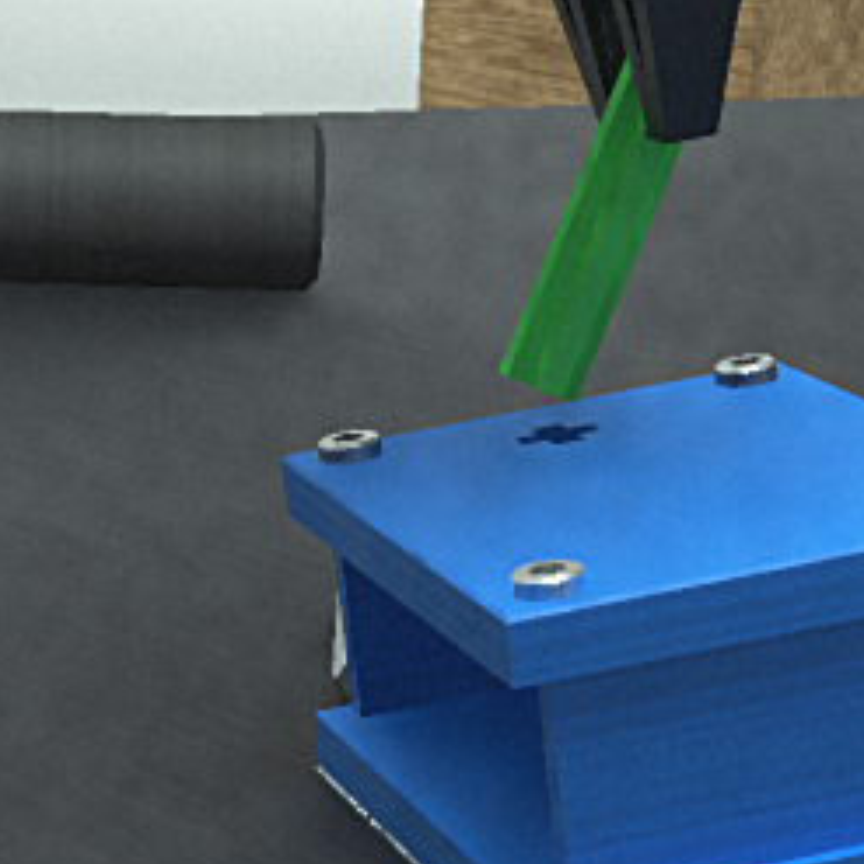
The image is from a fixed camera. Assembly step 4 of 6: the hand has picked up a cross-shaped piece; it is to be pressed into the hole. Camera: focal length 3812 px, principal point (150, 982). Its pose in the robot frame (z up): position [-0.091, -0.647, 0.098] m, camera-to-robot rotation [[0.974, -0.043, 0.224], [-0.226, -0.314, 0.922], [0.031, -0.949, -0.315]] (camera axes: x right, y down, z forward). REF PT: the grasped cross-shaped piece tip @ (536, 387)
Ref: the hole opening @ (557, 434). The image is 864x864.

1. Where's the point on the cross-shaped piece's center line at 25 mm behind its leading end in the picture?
(641, 134)

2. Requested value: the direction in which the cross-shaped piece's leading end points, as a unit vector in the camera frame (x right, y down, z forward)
[-0.36, 0.91, 0.22]

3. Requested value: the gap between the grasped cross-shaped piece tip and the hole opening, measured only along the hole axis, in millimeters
4.3 mm

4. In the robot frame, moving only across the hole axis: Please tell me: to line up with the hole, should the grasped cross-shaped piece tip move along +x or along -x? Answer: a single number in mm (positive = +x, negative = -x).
1.0

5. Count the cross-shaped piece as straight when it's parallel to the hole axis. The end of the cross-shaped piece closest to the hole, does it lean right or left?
It leans left.

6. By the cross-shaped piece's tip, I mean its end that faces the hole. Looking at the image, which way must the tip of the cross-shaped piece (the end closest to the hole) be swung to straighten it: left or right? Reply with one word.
right

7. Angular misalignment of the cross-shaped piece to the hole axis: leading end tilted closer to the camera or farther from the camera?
closer

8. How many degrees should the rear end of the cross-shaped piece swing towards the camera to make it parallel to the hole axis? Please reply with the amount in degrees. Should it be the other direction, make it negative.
10

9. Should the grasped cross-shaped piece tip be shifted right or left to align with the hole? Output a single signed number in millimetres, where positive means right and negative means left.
1.5

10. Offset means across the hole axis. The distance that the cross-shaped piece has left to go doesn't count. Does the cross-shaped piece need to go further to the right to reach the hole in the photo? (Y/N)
Y

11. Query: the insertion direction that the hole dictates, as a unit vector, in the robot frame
[0.17, 0.00, -0.98]

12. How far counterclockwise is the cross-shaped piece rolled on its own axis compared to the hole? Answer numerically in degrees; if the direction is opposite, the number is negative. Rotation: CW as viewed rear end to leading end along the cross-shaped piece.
0

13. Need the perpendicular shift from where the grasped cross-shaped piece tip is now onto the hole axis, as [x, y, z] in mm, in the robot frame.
[1.0, -1.9, 0.2]

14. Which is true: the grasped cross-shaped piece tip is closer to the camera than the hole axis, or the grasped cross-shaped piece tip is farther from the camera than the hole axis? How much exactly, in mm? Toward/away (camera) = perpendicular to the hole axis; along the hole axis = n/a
farther, 1.5 mm

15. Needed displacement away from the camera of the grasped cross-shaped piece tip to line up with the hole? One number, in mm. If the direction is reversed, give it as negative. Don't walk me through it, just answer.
-1.5
